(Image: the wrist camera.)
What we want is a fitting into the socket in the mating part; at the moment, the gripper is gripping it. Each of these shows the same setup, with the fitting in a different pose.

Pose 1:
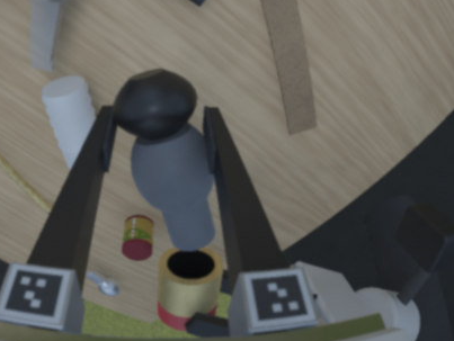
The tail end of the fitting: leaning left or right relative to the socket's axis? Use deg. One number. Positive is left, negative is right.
16
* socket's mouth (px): (190, 263)
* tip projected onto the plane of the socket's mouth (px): (191, 266)

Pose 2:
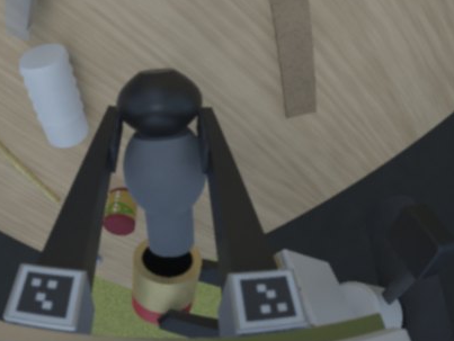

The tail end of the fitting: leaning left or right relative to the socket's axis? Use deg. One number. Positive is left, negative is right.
10
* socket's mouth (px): (167, 258)
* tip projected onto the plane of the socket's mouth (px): (170, 255)

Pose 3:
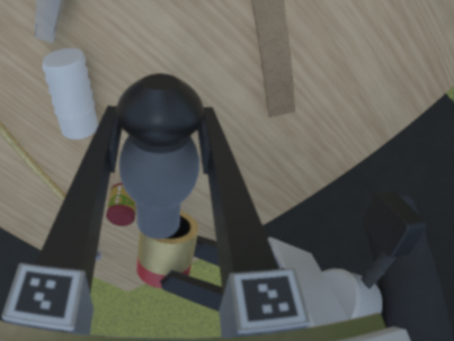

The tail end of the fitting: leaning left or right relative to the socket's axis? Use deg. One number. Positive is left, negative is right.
3
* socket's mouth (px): (169, 225)
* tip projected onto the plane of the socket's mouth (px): (156, 239)

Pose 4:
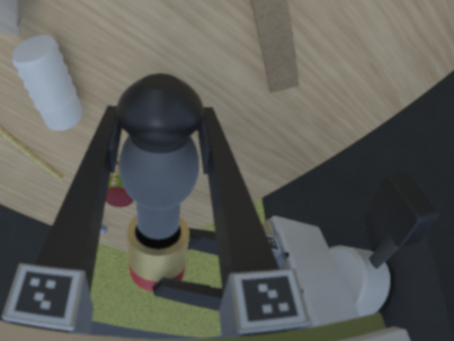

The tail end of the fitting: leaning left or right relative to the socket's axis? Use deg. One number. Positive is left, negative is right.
0
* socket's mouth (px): (158, 231)
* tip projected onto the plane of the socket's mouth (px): (158, 231)

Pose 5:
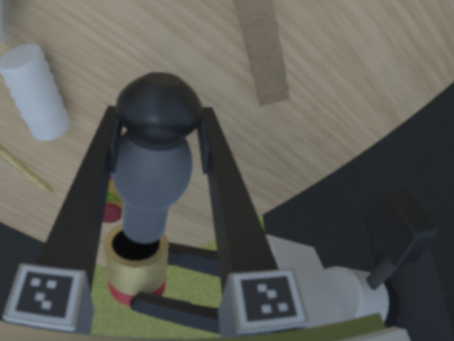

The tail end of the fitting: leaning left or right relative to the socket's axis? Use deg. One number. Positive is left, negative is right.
-6
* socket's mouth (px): (135, 243)
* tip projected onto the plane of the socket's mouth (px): (143, 237)

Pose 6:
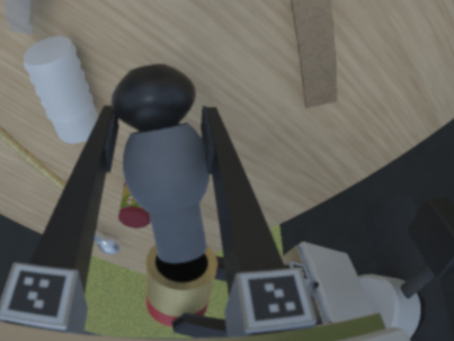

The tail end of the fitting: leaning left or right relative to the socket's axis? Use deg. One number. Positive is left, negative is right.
15
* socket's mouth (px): (181, 261)
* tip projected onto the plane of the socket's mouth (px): (181, 266)

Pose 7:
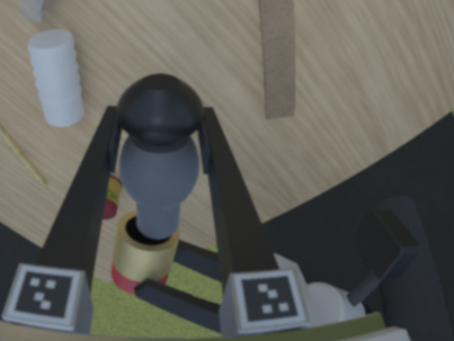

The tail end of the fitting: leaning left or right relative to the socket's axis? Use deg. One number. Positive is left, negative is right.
7
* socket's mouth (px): (148, 229)
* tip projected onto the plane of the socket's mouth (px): (156, 230)

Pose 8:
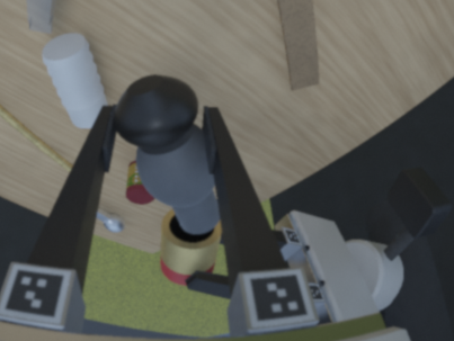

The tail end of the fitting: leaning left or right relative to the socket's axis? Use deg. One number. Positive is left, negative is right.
20
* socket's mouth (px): (191, 225)
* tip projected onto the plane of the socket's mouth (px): (199, 231)
